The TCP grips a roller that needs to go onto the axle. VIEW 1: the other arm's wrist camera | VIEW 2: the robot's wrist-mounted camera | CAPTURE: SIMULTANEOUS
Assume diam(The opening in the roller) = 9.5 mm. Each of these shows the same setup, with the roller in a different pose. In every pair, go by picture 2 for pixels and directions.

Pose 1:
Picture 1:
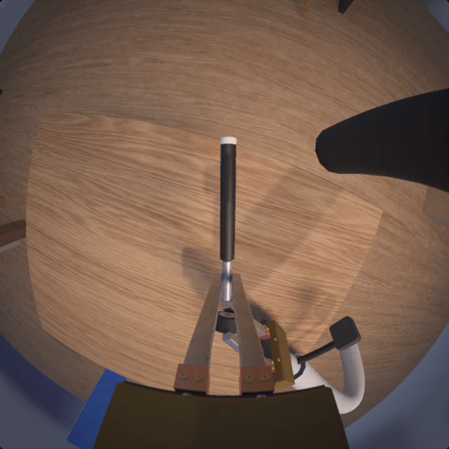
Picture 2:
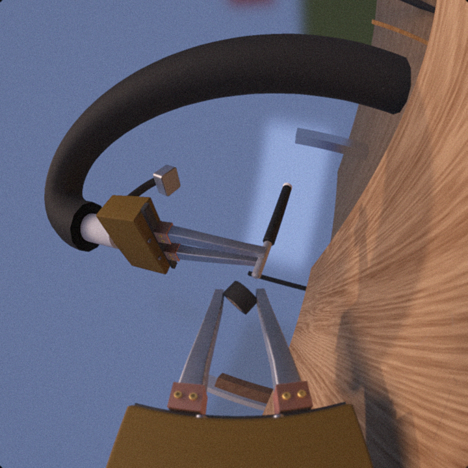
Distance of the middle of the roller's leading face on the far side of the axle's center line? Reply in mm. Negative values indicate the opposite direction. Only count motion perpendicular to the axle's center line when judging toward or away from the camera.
-1.4
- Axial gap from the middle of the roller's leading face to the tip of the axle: 17.0 mm

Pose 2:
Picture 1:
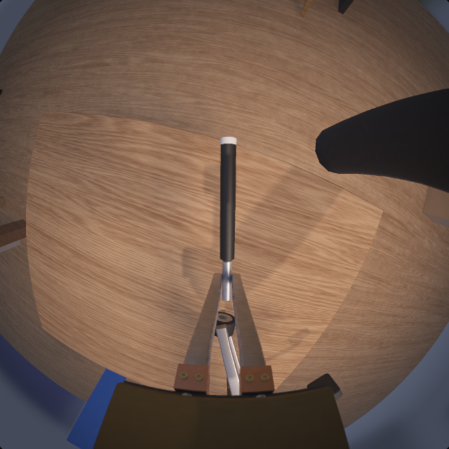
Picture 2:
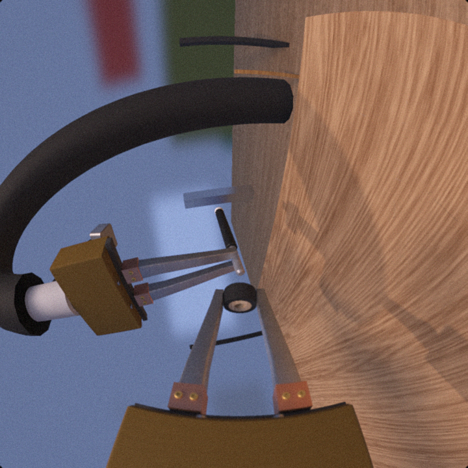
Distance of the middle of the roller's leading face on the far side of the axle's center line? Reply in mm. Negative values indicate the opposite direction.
2.2
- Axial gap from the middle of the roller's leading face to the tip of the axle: 18.6 mm

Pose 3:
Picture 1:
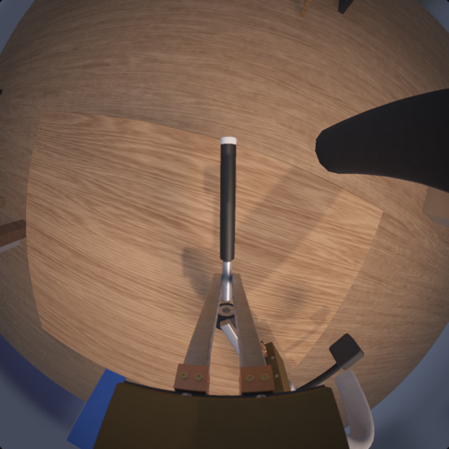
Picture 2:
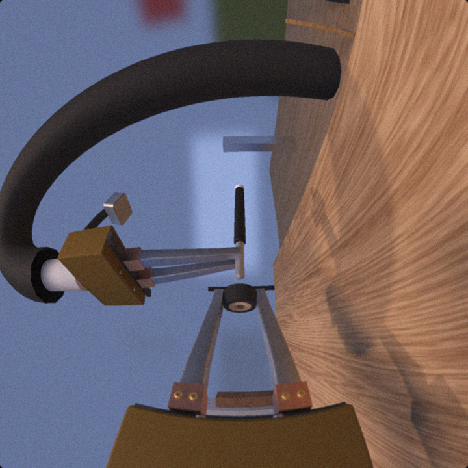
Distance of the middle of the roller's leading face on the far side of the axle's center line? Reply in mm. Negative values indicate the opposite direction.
-0.1
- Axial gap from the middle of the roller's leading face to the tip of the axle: 13.2 mm

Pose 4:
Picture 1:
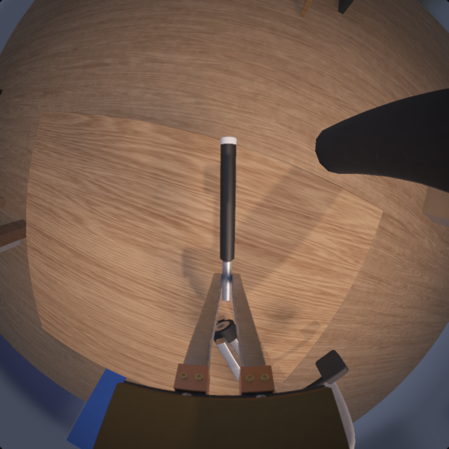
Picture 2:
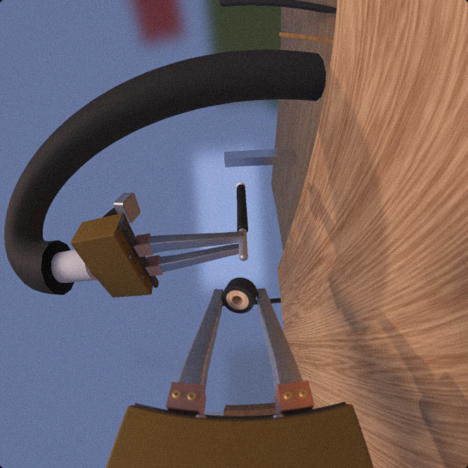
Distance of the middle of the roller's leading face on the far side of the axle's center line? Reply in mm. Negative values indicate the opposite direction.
5.4
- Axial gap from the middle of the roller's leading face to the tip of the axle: 33.6 mm
